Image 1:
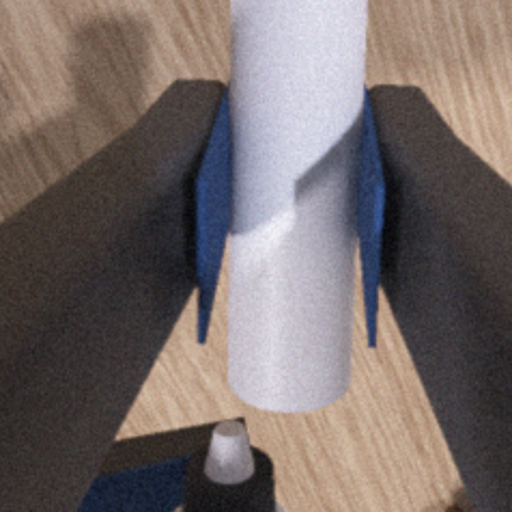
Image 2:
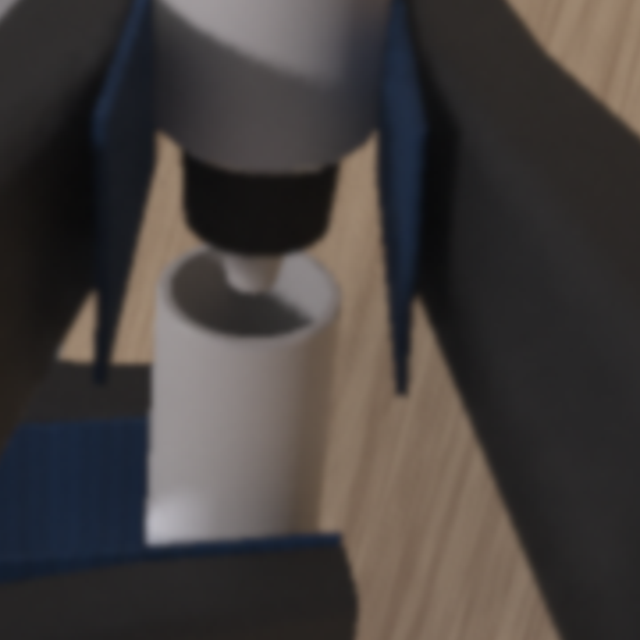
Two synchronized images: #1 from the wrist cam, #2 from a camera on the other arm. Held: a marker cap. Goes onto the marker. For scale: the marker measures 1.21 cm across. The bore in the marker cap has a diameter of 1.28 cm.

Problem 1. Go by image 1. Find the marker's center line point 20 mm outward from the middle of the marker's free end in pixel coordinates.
(230, 277)
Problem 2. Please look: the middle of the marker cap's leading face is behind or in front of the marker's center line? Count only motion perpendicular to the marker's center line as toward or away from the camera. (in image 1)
behind
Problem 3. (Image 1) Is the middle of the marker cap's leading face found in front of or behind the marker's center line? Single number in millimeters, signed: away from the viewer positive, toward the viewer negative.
+0.9
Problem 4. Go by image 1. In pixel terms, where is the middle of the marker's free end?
(229, 428)
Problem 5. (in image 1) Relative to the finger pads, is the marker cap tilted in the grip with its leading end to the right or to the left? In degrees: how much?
0°
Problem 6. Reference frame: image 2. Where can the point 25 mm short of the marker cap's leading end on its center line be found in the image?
(233, 526)
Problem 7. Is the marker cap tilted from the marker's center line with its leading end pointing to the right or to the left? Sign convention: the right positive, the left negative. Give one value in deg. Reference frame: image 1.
0
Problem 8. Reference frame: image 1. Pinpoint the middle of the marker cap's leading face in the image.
(289, 379)
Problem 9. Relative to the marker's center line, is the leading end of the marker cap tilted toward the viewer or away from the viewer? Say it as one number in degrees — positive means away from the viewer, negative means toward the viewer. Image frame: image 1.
0
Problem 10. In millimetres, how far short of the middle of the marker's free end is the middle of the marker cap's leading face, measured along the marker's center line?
6.2 mm
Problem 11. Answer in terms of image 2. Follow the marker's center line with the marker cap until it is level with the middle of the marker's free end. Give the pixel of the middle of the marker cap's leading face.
(254, 224)
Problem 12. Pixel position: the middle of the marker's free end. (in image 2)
(252, 278)
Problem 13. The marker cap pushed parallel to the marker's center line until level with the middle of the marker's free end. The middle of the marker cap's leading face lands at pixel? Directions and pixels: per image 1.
(288, 424)
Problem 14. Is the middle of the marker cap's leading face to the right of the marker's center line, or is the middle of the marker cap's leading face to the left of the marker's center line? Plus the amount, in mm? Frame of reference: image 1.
right, 7.2 mm
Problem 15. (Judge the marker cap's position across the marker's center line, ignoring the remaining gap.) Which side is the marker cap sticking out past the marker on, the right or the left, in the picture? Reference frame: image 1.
right
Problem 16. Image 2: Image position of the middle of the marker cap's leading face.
(250, 289)
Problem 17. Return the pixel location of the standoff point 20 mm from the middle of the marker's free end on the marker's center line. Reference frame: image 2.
(238, 484)
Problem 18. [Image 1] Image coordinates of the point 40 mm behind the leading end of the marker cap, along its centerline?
(297, 56)
